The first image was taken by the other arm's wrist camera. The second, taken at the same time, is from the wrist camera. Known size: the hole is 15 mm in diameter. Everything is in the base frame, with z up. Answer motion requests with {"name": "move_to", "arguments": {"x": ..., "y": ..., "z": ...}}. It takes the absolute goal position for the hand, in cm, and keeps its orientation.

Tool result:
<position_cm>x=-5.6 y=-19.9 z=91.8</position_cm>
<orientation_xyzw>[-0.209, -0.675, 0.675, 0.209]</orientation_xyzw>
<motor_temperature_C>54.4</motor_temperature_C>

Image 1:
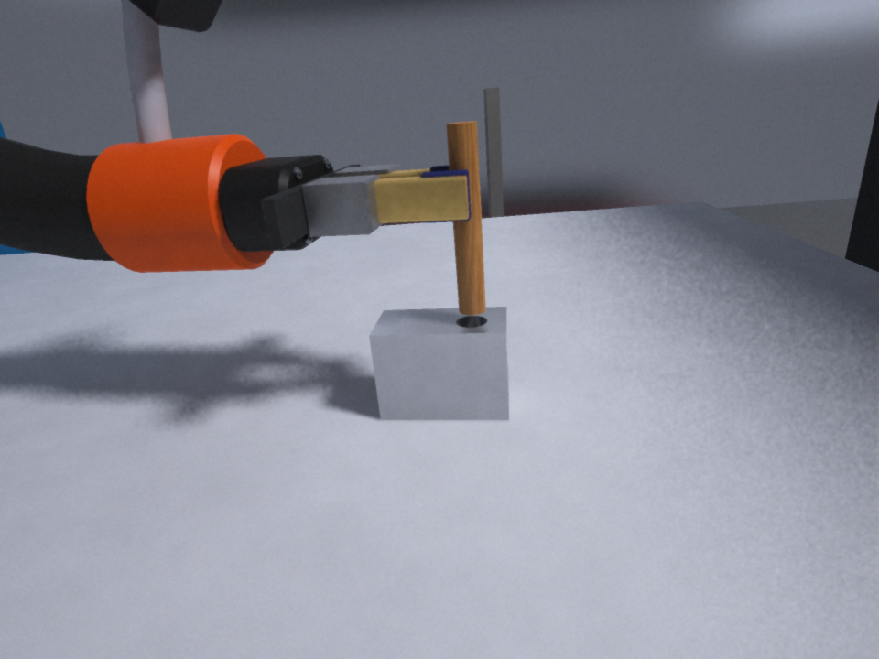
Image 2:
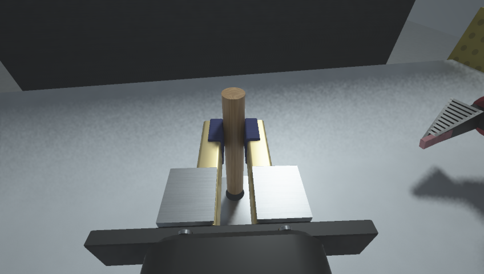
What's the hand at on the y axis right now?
-19.9
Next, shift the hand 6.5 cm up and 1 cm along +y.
{"name": "move_to", "arguments": {"x": -5.6, "y": -18.9, "z": 98.3}}
